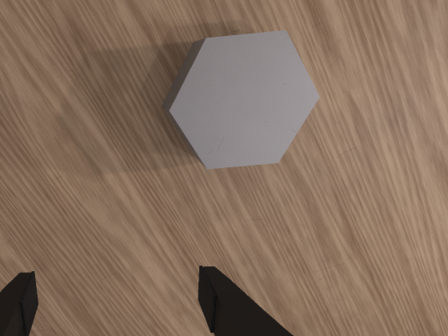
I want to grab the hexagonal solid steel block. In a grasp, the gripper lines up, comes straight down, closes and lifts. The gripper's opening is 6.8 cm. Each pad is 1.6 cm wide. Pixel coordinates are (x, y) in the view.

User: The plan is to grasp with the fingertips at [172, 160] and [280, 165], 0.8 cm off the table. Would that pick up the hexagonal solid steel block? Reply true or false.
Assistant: false
